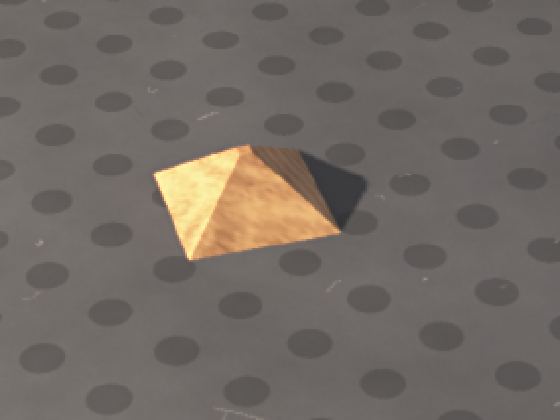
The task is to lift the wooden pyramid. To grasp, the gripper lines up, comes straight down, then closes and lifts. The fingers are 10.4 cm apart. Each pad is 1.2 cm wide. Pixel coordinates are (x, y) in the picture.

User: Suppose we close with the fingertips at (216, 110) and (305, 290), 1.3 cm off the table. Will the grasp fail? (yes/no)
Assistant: yes
